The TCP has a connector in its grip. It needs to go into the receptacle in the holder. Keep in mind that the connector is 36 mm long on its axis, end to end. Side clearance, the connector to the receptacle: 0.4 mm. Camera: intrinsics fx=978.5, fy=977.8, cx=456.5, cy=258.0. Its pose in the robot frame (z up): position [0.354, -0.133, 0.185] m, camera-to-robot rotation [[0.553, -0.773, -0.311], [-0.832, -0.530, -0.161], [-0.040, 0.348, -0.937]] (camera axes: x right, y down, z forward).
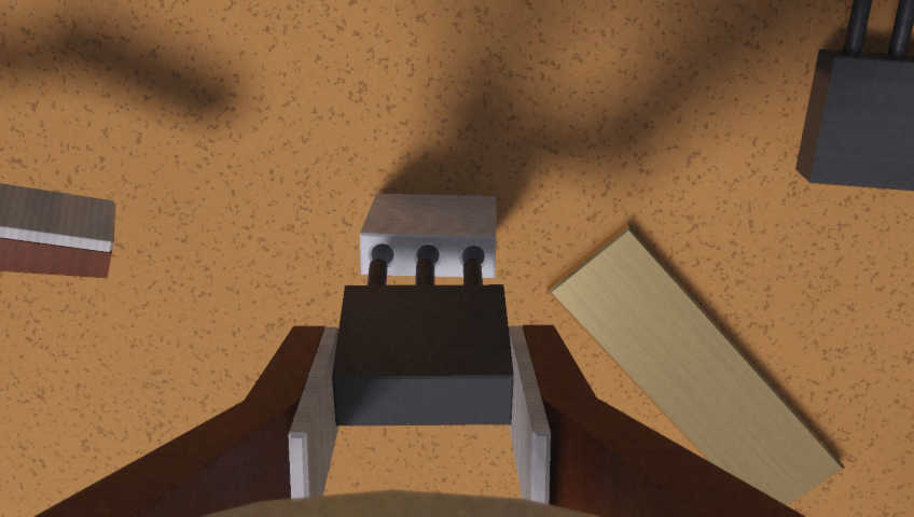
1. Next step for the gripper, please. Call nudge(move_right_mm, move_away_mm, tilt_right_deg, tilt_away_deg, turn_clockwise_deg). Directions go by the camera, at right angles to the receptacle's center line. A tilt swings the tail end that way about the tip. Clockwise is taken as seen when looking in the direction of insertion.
nudge(0.1, 0.0, -6, -11, 0)
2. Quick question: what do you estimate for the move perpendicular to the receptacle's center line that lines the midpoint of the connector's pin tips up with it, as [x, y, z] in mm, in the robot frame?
[0.0, -0.1, 0.0]
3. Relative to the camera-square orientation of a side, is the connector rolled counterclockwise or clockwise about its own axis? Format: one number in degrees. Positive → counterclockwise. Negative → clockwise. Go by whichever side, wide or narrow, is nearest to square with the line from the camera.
1
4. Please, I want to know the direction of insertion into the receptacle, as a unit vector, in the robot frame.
[0.00, 0.00, -1.00]
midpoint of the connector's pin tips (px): [425, 266]
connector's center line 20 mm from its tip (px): [424, 335]
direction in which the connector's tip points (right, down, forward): [-0.02, -0.53, 0.85]
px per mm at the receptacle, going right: 5.7
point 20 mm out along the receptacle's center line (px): [419, 300]
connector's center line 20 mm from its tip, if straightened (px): [416, 312]
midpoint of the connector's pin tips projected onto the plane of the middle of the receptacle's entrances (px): [427, 256]
